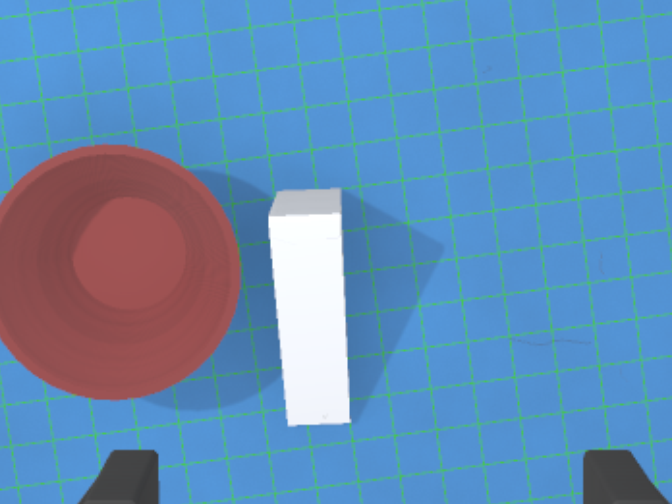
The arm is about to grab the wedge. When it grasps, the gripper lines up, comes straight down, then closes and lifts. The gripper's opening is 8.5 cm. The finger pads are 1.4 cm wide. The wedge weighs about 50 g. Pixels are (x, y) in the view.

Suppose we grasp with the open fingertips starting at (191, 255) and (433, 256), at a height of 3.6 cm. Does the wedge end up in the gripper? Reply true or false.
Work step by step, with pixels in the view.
Way in: clear.
The fingers overlap it by 0.6 cm from their tips.
Width at the pads: 2.4 cm
Once gripped, the pads press on it head-on.
Weight: about 50 g
Center of mass: (311, 283), 1.8 cm horizontally from the middle of where it's gripped
The pads can hold that.
Answer: true
